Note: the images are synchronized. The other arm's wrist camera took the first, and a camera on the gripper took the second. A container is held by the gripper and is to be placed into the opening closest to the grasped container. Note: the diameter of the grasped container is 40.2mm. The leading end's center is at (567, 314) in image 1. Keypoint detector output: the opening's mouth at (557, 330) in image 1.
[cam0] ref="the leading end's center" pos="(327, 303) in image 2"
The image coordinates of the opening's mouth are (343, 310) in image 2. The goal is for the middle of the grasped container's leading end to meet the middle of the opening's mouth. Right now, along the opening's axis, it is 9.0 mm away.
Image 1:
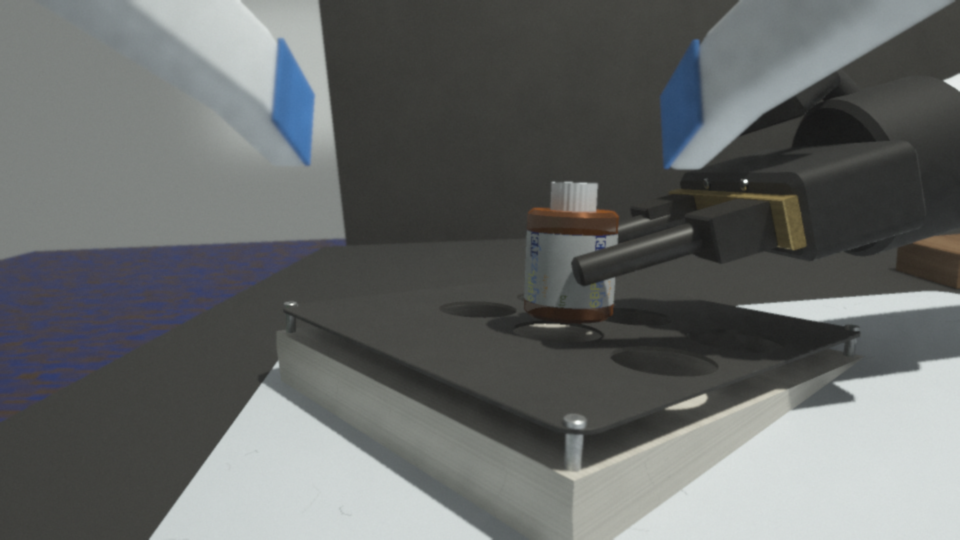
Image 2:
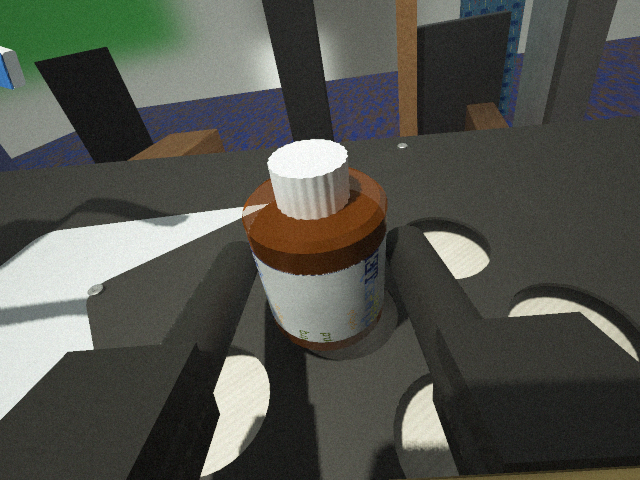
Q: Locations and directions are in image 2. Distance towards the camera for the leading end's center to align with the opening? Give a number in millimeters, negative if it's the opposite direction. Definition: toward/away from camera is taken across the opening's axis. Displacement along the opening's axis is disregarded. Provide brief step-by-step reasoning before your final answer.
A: Image 2: leading end at (327, 303), opening at (343, 310)
Image 1: leading end at (567, 314), opening at (557, 330)
Let g be the gap along the axis, d the offset away from image 2's camera, and s the offset to the right in image 2
s ≈ -5.7 mm
In image 2 it looks 2.8 mm out along the axis: 0.59 g + 0.81 d + 0.03 s = 2.8
In image 1 it looks 7.7 mm out along the axis: 0.97 g - 0.06 d + 0.23 s = 7.7
Solving: g = 9.1 mm, d = -3.0 mm
Final answer: -3.0
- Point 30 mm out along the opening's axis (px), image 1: (560, 267)
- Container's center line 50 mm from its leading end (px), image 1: (573, 204)
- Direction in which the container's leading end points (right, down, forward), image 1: [-0.03, 0.99, 0.15]
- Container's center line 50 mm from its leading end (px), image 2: (311, 189)
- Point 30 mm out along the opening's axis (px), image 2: (338, 256)
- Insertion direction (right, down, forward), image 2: [0.10, 0.74, 0.66]
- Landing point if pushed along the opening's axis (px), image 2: (329, 318)
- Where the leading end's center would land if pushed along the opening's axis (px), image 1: (566, 333)
